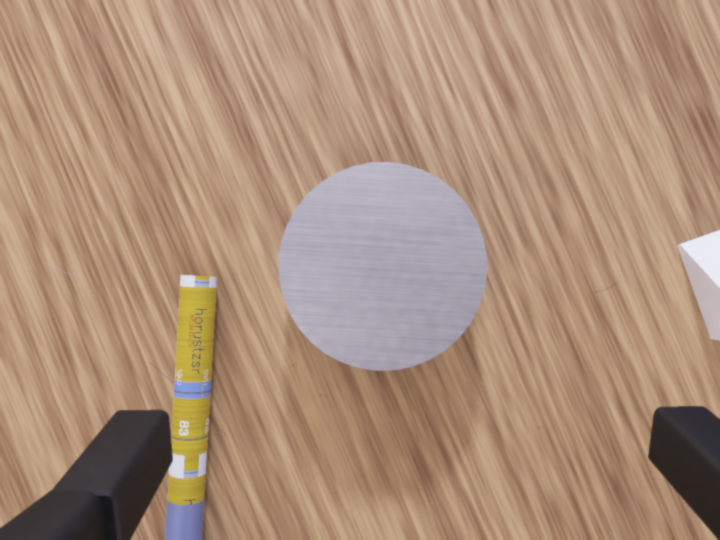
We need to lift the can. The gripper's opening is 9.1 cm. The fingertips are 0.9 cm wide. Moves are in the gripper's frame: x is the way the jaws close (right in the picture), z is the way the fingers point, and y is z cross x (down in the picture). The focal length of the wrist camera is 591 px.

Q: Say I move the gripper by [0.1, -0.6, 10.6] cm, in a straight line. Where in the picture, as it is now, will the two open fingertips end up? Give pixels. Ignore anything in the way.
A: [263, 269] and [515, 268]

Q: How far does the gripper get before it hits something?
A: All the way
